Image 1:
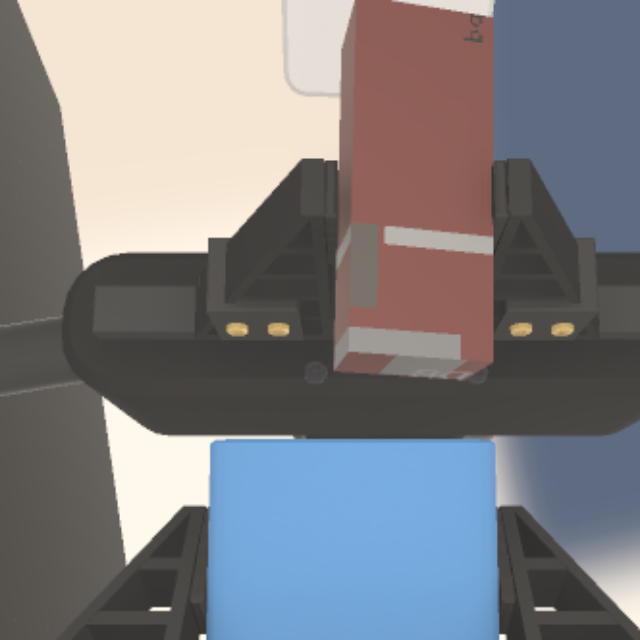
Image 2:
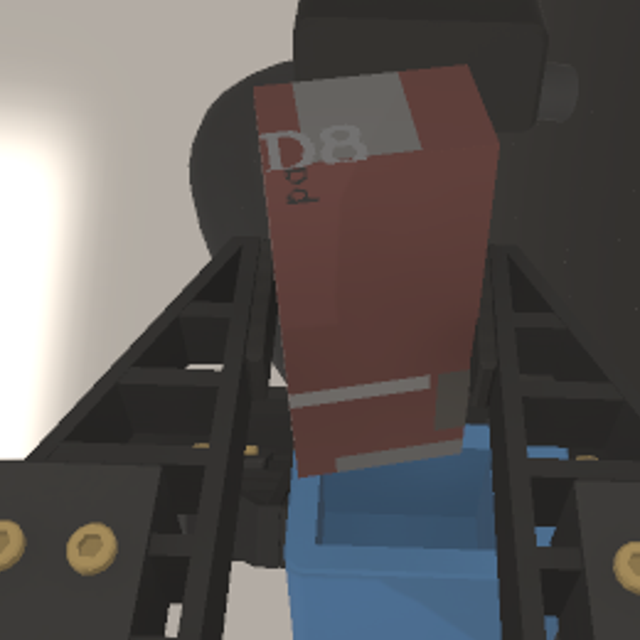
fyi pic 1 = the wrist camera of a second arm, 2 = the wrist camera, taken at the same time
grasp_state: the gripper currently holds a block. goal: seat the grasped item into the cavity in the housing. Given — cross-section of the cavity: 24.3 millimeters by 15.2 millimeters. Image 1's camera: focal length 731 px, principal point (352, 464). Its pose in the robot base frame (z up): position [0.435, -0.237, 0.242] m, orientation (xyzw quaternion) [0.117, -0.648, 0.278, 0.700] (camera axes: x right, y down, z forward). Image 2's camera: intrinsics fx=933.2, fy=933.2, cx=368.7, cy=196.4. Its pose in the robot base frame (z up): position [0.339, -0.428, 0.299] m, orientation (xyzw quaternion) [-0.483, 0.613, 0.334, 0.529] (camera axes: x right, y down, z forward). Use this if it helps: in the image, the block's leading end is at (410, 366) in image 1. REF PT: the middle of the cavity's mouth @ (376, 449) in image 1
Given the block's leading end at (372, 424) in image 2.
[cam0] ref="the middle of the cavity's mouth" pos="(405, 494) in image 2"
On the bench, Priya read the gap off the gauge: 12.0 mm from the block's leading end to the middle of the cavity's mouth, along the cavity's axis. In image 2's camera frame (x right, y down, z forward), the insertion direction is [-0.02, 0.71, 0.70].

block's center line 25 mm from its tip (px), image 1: (412, 206)
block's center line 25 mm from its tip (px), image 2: (372, 306)
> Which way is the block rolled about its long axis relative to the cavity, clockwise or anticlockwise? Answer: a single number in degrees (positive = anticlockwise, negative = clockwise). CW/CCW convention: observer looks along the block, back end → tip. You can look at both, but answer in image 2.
+11
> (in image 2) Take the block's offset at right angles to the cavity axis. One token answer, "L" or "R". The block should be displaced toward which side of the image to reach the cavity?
R
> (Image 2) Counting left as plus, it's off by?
5.1 mm
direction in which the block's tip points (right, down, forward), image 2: [0.00, 0.72, 0.70]
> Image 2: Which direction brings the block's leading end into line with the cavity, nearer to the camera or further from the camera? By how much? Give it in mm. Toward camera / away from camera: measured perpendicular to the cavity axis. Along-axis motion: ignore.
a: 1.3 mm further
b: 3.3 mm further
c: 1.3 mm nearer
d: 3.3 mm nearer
d
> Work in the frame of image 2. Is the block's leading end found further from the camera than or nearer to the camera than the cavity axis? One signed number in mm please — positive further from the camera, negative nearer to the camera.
+3.3
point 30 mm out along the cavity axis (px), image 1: (376, 259)
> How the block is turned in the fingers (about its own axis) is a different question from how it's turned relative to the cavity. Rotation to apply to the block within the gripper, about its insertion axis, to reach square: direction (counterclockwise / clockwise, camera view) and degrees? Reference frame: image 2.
clockwise, 11°
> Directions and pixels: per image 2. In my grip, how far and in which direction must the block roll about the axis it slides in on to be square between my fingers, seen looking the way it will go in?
11° clockwise
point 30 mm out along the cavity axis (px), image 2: (417, 369)
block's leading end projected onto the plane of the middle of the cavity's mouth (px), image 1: (411, 446)
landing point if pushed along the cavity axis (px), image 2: (370, 470)
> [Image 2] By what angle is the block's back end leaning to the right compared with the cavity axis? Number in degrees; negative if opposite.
-1
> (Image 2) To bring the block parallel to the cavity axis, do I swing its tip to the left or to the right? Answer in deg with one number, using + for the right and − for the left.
-1
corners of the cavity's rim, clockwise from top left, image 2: (322, 443), (489, 449), (496, 550), (315, 544)
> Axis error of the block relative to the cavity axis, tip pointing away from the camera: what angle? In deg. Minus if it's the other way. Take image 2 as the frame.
0
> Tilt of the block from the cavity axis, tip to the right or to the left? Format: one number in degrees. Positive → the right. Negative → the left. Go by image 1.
-1
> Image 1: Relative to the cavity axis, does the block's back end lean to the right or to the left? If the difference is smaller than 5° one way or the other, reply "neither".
neither
